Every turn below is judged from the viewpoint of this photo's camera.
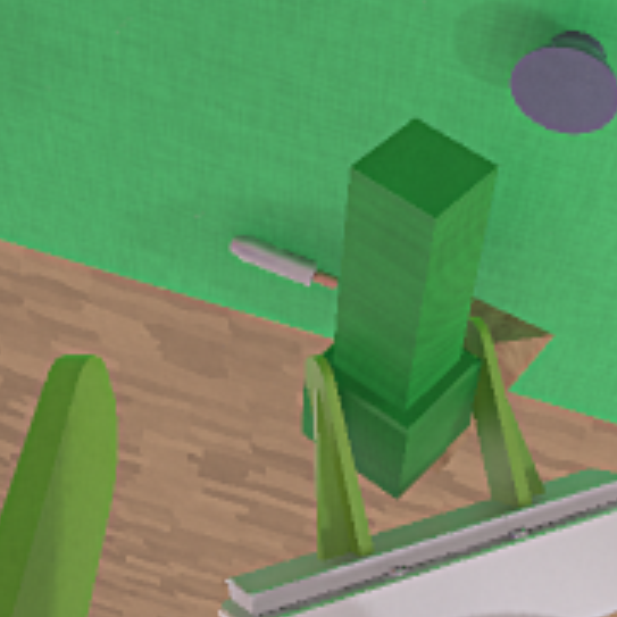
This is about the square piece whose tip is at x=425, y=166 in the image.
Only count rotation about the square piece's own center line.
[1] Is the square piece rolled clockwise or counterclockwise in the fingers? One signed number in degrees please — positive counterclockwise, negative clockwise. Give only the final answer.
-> 29
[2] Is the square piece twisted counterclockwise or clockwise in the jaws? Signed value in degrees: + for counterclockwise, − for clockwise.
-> 29
